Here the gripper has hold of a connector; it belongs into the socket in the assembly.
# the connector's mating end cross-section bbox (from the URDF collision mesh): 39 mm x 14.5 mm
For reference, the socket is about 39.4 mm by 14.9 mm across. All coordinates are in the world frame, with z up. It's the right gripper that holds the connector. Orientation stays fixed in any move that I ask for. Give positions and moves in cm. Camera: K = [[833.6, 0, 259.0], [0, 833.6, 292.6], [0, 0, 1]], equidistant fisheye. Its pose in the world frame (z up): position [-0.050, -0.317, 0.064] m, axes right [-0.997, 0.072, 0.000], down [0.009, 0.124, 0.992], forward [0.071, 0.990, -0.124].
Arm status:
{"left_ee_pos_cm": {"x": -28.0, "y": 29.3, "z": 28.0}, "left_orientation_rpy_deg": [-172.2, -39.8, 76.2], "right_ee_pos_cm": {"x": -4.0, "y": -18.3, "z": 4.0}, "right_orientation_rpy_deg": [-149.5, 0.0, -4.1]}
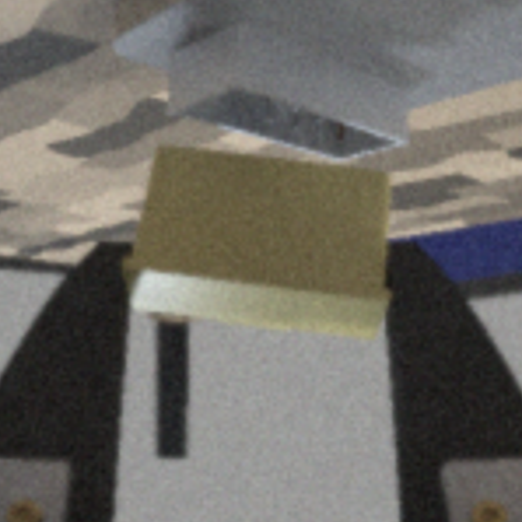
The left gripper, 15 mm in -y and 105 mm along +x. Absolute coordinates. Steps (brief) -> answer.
Now at {"x": -28.0, "y": 29.3, "z": 28.0}
Move by {"x": 10.5, "y": -1.5, "z": 0.0}
x: -28.0 + 10.5 = -17.5
y: 29.3 - 1.5 = 27.8
z: 28.0 + 0.0 = 28.0
Answer: {"x": -17.5, "y": 27.8, "z": 28.0}
